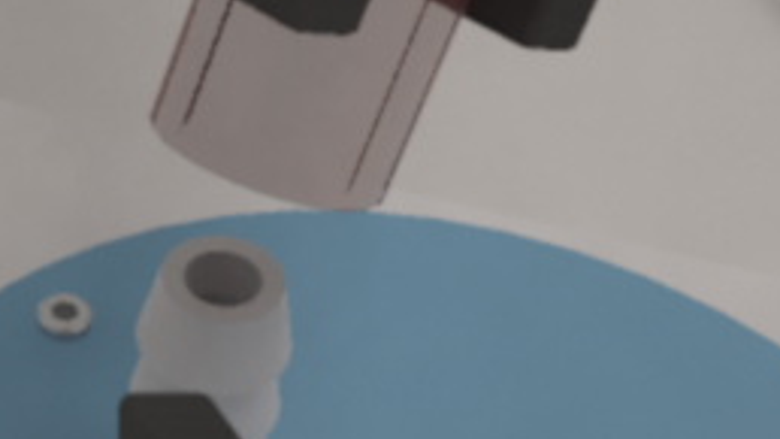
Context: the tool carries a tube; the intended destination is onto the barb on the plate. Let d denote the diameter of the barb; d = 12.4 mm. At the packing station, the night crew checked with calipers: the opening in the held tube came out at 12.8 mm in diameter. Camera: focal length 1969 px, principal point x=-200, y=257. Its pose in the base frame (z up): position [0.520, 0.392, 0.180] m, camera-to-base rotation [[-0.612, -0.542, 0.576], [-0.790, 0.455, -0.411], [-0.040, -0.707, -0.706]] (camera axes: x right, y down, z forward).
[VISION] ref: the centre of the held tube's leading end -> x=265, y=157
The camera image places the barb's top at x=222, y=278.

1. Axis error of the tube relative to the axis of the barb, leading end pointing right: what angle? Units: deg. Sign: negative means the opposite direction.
-11
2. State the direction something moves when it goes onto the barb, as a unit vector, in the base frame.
[0.00, 0.00, -1.00]
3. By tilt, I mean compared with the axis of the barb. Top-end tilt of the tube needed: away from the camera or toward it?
The top end needs tilting 25° toward the camera.
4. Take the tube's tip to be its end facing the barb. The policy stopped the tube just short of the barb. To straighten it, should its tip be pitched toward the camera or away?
Its tip should be pitched away from the camera.
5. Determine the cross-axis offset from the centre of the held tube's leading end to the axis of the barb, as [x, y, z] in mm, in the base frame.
[2.5, -0.6, 0.0]
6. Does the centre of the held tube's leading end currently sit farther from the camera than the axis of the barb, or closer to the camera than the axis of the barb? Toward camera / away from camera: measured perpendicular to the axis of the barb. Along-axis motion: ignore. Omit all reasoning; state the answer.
closer
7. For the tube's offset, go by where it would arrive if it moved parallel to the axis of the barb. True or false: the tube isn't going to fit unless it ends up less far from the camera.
False
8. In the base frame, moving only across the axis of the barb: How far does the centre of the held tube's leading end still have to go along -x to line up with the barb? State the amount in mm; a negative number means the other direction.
-2.5
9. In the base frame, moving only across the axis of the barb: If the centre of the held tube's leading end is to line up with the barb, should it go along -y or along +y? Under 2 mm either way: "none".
none
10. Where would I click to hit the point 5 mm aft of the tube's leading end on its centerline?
x=290, y=94
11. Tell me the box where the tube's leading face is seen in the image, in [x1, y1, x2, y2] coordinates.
[148, 106, 382, 213]
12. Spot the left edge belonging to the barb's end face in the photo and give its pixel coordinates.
x=161, y=268
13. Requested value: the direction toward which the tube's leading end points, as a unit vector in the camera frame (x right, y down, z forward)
[-0.26, 0.88, 0.40]
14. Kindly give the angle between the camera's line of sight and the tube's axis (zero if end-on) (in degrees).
74°
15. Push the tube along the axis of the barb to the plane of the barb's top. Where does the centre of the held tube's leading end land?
x=240, y=299
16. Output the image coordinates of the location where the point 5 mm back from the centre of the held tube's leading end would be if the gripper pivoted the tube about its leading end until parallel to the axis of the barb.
x=274, y=105
